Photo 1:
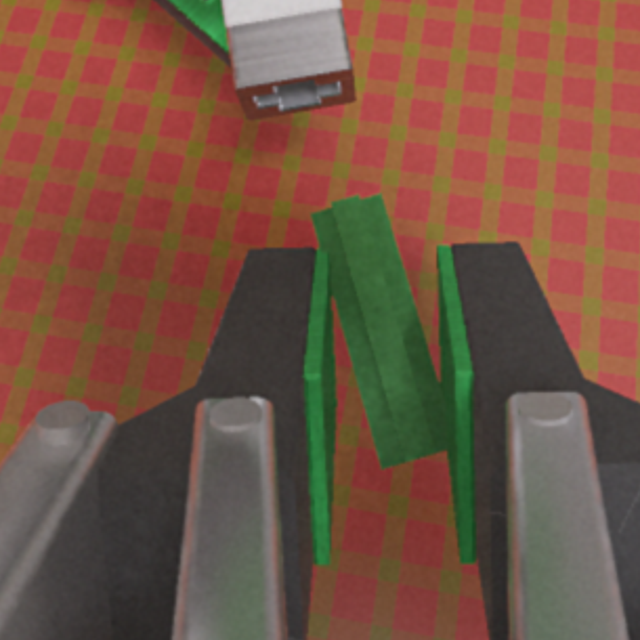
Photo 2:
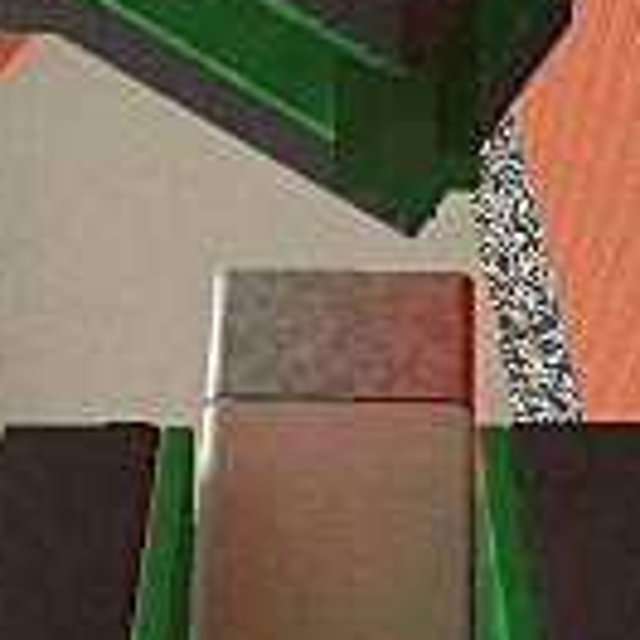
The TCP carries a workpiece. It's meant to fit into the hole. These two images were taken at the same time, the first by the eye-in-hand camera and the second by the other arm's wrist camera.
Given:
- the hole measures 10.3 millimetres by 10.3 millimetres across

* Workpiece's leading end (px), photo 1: [346, 206]
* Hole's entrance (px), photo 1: [298, 95]
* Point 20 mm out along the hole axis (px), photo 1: [324, 254]
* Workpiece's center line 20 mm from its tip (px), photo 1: [393, 368]
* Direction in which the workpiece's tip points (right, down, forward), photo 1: [-0.27, -0.89, 0.37]
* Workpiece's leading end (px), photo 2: [407, 171]
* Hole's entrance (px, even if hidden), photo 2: [348, 338]
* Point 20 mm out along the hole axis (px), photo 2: [358, 61]
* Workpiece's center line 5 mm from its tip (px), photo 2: [407, 112]
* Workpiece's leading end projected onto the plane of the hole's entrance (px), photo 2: [403, 371]
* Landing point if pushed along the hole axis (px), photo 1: [327, 98]

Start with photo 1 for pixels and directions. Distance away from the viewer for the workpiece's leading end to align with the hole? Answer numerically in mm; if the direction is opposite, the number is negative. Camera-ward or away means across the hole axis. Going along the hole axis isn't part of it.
-3.0

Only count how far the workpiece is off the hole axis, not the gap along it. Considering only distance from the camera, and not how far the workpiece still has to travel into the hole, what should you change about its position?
Move it closer to the camera

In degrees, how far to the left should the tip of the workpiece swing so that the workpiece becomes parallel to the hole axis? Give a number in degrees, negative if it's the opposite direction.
-6

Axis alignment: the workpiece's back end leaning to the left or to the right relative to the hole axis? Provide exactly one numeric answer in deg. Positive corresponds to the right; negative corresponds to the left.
6

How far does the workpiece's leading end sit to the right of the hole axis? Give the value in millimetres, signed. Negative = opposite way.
3.6

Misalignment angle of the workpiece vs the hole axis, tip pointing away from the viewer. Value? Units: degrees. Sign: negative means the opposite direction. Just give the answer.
1

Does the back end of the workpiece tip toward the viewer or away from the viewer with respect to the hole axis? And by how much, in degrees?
1° toward

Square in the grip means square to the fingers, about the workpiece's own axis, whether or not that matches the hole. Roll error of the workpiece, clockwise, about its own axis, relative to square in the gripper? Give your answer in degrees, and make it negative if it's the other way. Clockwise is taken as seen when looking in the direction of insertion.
0
